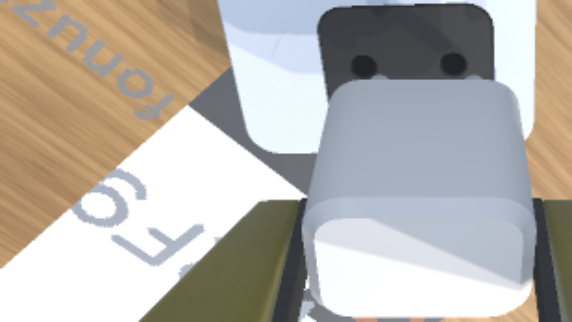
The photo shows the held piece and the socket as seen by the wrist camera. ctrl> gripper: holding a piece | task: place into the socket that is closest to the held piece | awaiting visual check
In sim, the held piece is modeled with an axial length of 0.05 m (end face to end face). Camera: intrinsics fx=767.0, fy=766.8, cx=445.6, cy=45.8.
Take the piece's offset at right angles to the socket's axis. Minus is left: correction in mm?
-4.2 mm
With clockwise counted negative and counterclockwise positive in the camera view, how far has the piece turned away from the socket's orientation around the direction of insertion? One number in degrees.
-2.6°
